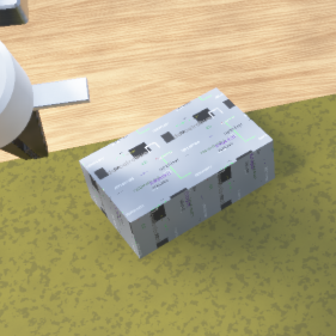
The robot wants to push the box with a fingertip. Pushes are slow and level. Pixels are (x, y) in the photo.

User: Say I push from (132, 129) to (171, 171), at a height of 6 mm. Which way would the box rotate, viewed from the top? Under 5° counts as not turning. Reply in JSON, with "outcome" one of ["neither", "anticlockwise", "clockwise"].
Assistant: {"outcome": "neither"}
